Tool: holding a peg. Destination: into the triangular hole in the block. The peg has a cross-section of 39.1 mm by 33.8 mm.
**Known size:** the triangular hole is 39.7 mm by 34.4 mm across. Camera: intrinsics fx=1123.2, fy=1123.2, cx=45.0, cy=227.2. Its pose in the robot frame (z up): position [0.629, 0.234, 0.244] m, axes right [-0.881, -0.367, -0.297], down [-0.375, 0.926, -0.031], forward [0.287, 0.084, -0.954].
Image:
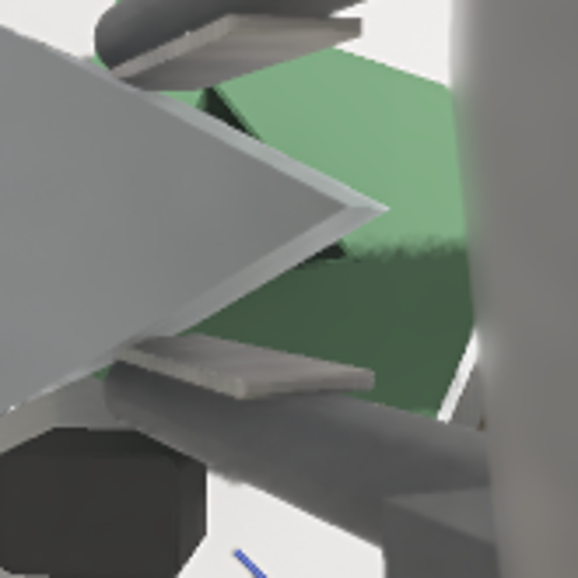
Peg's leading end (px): [252, 212]
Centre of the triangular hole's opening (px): [223, 207]
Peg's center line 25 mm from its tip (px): [226, 213]
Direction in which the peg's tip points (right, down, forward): [0.33, -0.01, 0.94]
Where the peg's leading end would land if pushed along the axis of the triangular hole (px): [254, 213]
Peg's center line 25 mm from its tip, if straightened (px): [232, 205]
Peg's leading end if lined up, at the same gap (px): [220, 206]
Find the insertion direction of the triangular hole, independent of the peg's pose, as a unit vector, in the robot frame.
[0.00, 0.00, -1.00]
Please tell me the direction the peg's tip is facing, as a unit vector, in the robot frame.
[-0.02, -0.05, -1.00]
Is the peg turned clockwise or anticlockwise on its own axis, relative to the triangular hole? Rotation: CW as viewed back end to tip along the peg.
Anticlockwise
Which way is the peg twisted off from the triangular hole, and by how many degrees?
Counterclockwise, 24°
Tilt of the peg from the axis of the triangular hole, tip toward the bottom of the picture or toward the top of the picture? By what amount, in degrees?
3° up
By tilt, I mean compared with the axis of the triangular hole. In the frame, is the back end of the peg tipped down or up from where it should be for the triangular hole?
down
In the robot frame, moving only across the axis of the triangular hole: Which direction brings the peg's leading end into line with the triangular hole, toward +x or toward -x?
+x
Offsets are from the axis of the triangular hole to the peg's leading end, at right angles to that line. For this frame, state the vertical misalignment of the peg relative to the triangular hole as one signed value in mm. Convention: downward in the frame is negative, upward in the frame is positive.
-1.2 mm
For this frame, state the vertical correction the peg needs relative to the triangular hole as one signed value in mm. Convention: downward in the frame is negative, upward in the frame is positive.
+1.2 mm
